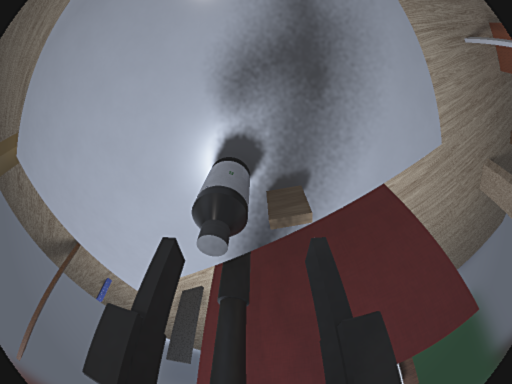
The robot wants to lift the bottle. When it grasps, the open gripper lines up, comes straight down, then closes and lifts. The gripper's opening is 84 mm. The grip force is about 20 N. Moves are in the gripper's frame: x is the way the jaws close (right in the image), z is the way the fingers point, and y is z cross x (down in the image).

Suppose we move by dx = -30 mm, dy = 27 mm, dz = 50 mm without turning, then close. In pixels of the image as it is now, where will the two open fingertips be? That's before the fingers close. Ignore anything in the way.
(176, 228) and (260, 229)

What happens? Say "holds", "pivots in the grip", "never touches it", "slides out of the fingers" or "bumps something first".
holds

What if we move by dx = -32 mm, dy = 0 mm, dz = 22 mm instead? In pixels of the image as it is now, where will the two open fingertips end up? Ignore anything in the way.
(154, 225) and (258, 228)

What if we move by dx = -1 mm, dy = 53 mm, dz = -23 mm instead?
(193, 311) and (298, 312)
